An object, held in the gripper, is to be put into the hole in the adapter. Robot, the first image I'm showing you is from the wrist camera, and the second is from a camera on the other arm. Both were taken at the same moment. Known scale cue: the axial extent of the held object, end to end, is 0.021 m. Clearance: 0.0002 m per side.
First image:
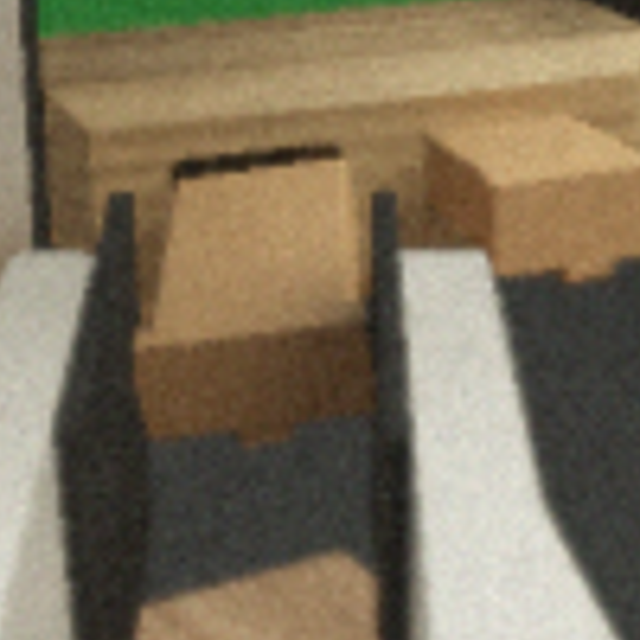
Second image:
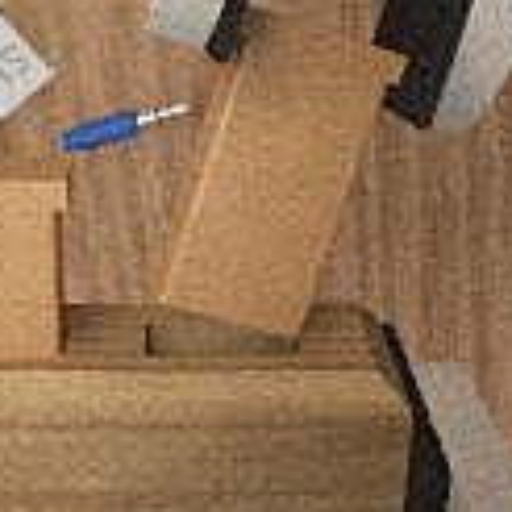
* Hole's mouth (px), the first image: (258,193)
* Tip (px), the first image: (267,204)
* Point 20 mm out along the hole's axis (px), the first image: (363,297)
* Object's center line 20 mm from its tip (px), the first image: (255,370)
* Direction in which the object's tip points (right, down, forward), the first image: [-0.03, -0.30, 0.95]
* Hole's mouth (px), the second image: (222,339)
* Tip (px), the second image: (222,313)
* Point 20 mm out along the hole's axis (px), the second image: (226,62)
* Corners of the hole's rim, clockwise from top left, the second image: (145,323), (295,322), (302,355), (144,356)
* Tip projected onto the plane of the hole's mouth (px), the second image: (222,338)
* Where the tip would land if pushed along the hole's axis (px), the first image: (258,195)

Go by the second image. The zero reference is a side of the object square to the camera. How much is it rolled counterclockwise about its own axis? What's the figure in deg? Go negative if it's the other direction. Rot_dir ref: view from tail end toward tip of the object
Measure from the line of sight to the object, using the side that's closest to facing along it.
+17

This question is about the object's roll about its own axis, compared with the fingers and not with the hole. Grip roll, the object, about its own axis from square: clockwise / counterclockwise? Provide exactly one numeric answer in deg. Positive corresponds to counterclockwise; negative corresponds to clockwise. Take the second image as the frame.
+9

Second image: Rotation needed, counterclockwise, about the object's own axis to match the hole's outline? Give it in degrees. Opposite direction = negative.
-9

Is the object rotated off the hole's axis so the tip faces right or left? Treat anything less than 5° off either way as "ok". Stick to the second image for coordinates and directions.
Left

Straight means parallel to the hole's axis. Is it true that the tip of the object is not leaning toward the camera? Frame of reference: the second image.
No

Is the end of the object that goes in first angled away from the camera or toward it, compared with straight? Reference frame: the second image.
toward
